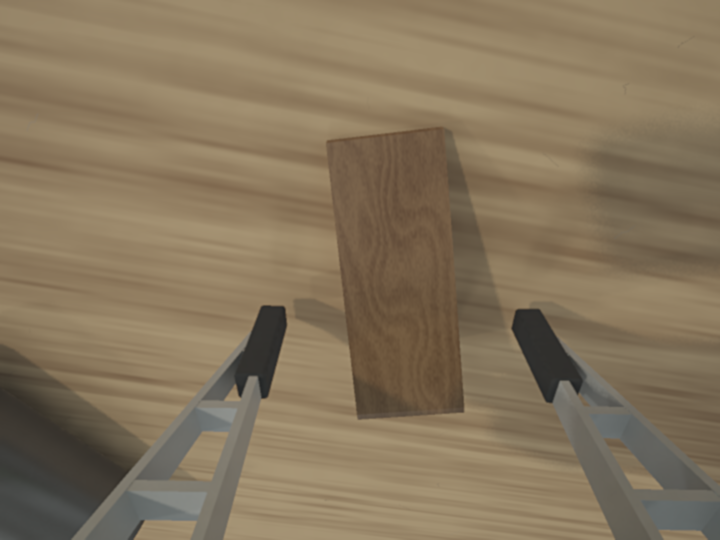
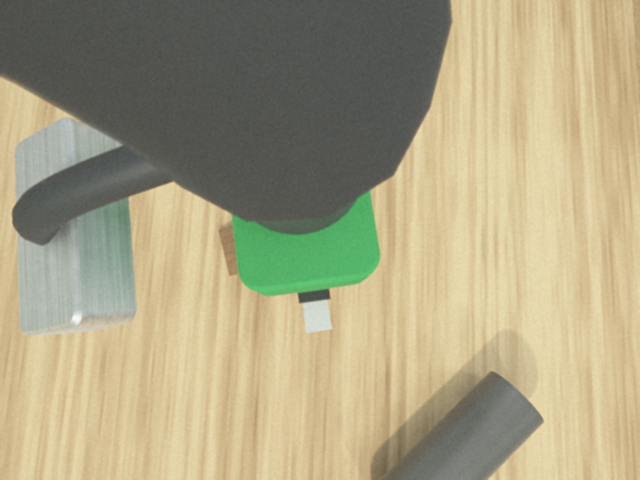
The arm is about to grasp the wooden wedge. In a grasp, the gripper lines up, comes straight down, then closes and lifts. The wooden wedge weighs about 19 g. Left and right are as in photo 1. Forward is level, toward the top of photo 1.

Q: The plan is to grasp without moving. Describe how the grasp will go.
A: It's held firmly, and lifts cleanly.
